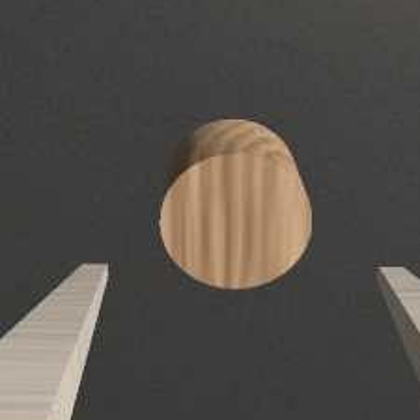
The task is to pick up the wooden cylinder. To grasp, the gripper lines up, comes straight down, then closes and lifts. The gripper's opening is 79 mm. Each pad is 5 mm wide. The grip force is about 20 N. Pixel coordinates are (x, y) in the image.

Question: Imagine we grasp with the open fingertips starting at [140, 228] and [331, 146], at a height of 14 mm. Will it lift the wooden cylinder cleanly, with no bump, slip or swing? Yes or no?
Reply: Yes
